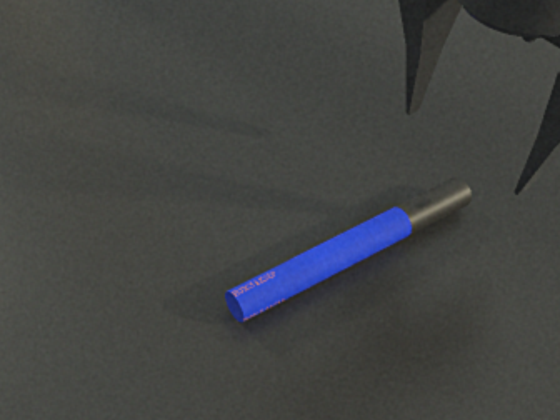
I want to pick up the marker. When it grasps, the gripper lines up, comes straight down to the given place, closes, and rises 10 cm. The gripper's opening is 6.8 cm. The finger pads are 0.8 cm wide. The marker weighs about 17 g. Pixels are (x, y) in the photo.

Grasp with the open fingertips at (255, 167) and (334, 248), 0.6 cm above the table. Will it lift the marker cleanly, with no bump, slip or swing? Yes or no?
No
